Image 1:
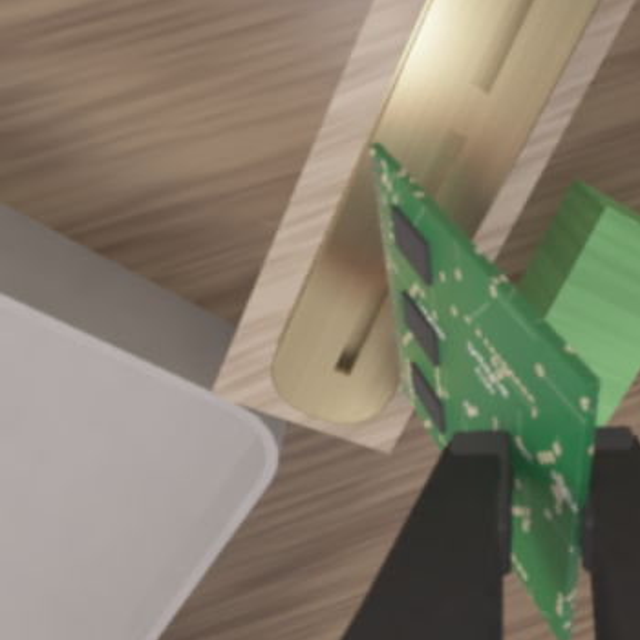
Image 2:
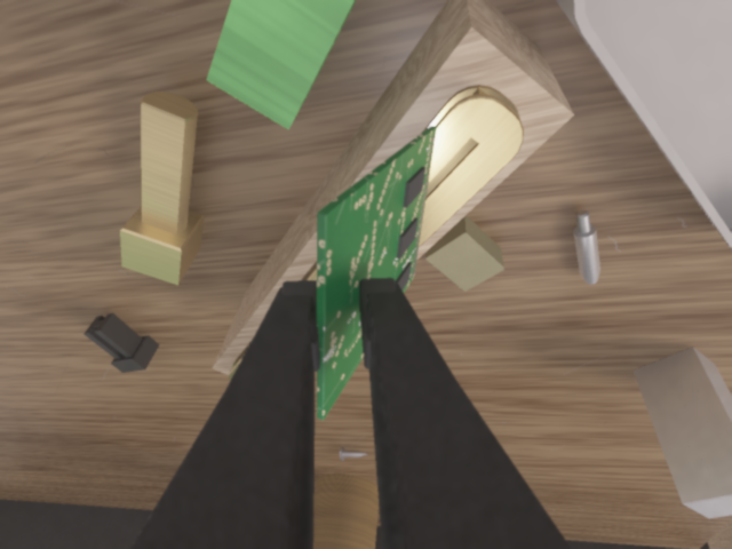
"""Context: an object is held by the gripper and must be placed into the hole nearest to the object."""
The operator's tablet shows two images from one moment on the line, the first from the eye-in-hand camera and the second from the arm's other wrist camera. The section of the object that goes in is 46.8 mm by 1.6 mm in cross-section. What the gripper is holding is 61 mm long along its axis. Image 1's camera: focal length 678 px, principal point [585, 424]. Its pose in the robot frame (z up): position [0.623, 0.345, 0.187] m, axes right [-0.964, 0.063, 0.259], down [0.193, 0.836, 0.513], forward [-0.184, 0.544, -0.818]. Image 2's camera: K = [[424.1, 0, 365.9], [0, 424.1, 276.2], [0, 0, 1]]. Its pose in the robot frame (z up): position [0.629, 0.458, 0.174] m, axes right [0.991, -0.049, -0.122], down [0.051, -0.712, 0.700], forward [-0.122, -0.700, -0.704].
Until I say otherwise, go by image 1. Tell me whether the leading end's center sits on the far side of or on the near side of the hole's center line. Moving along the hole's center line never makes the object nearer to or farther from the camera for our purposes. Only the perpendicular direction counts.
Far side
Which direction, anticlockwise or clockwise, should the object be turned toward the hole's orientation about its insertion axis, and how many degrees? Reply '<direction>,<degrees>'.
clockwise,32
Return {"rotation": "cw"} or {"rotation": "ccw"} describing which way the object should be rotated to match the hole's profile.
{"rotation": "cw"}
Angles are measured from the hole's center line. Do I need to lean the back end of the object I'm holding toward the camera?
Yes.
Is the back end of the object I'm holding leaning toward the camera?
No.
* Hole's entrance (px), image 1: [395, 261]
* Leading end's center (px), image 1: [392, 282]
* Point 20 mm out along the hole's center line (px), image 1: [399, 303]
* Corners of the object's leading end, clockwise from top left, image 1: [368, 146], [379, 144], [410, 385], [402, 388]
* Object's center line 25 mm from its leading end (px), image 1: [451, 364]
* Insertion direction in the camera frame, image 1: [-0.26, -0.51, 0.82]
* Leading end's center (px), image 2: [422, 208]
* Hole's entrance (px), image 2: [419, 200]
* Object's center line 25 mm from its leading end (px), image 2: [391, 246]
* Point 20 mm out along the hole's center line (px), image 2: [416, 243]
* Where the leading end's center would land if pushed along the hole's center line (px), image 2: [422, 196]
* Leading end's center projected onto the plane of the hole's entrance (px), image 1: [391, 270]
